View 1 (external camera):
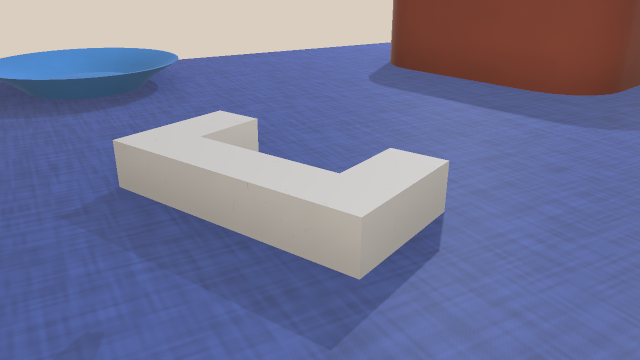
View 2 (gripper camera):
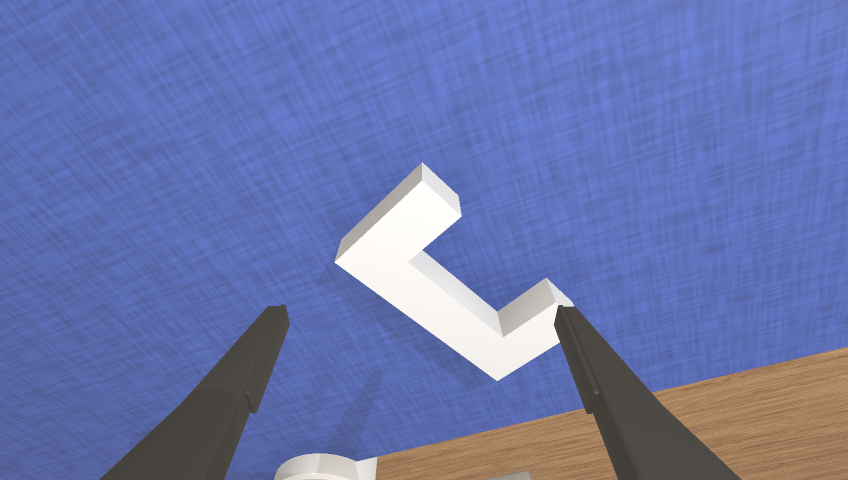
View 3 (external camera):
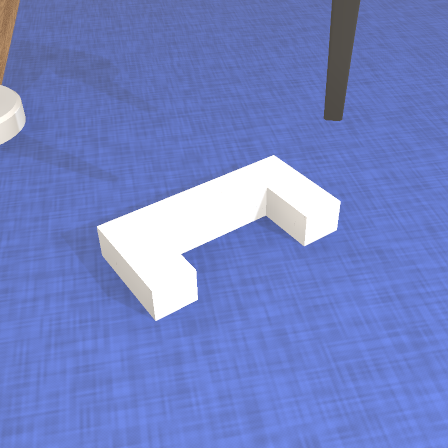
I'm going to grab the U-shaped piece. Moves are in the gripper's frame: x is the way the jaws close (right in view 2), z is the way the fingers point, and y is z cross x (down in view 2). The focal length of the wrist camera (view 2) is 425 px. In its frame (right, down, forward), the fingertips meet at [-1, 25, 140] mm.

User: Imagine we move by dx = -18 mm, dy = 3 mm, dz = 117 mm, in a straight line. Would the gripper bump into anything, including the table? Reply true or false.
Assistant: true

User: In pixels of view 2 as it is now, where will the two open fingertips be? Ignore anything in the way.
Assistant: [313, 177] and [468, 177]

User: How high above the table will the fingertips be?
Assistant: -10 mm

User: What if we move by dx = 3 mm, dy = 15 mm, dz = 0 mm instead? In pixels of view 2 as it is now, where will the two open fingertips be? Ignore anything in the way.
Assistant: [304, 346] and [557, 347]
